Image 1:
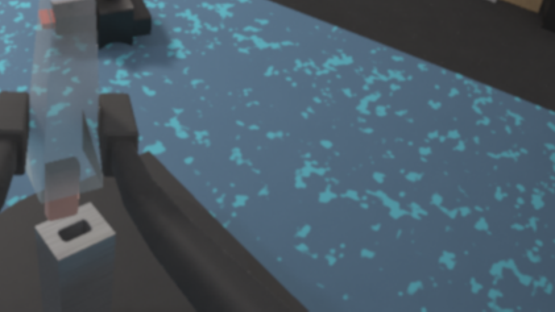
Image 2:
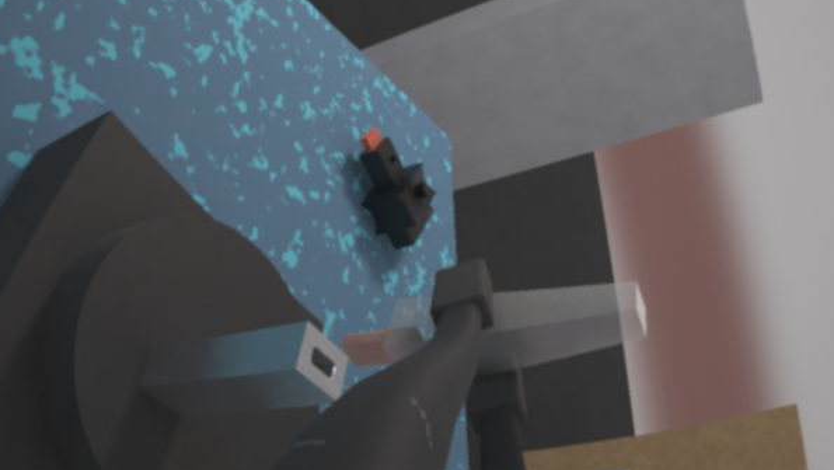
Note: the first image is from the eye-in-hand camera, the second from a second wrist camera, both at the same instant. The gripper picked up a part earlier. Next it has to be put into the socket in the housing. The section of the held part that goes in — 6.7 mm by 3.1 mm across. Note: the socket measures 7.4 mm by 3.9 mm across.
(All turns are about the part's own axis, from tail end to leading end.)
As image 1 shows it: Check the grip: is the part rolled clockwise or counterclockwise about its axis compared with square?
Counterclockwise

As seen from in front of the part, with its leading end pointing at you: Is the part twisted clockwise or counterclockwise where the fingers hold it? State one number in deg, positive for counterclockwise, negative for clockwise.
-20

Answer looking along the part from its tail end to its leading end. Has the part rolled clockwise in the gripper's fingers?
No
